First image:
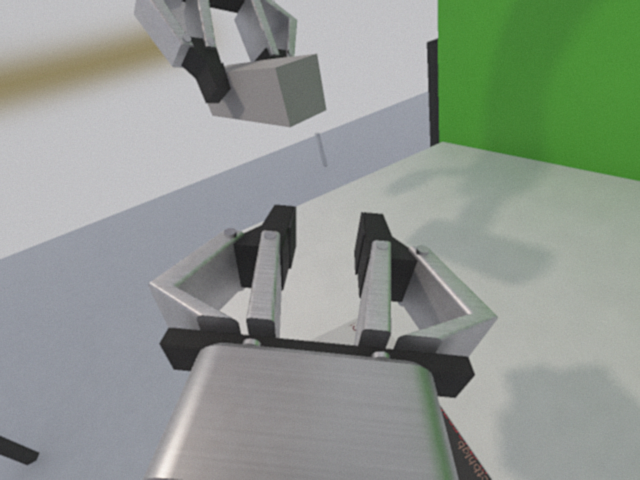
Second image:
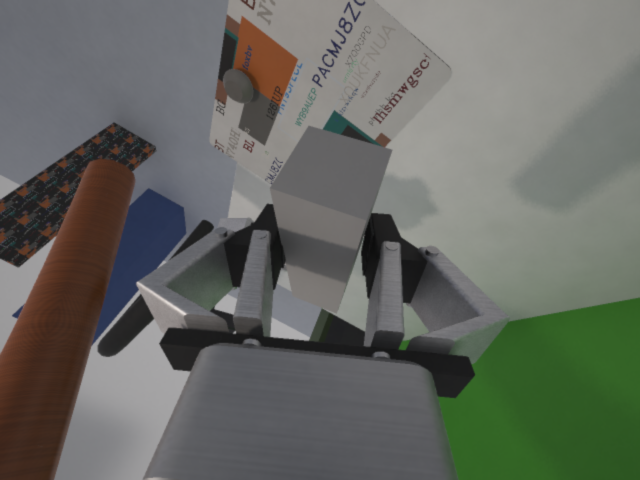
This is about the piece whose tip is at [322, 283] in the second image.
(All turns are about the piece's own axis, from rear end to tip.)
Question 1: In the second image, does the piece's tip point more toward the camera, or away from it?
away

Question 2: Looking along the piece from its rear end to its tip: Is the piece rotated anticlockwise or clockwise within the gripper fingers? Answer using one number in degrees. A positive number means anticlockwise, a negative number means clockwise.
-16.4
